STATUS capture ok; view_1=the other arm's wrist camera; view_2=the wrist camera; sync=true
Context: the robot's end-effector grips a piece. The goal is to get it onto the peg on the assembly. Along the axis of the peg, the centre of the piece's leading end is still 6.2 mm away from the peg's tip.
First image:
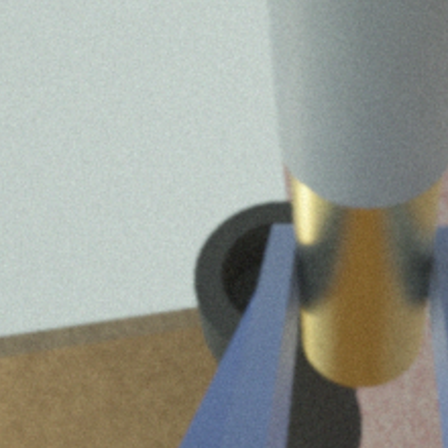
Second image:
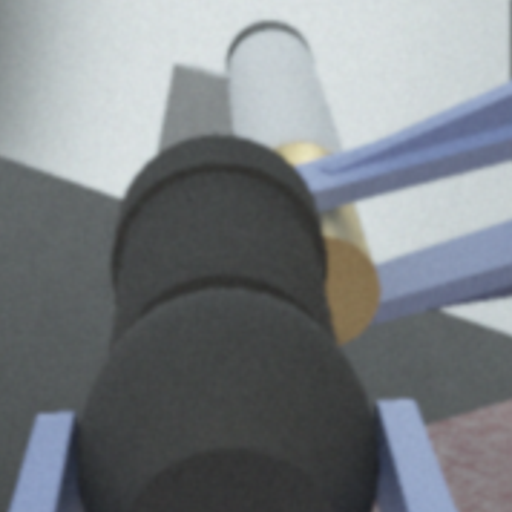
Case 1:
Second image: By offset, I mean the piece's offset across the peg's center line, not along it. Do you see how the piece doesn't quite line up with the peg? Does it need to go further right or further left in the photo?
It needs to go further right.

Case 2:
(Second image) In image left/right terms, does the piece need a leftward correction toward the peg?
No

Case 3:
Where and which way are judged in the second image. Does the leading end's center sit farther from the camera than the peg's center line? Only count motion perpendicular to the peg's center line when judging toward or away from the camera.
no

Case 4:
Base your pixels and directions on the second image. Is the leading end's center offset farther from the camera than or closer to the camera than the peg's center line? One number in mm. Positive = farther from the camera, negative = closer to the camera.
-12.2
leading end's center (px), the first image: (280, 271)
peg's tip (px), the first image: (362, 331)
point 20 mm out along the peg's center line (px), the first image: (361, 397)
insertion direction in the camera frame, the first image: [0.01, -0.61, -0.79]
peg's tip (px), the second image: (319, 293)
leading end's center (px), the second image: (218, 232)
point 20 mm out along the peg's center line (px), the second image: (334, 361)
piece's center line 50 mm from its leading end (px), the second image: (225, 424)
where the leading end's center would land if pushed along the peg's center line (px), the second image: (217, 214)
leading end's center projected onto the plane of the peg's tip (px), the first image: (278, 247)

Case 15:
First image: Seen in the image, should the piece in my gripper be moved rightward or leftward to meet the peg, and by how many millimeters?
Rightward, 10.3 mm

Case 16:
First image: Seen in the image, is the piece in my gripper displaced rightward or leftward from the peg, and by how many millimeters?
Leftward, 10.3 mm
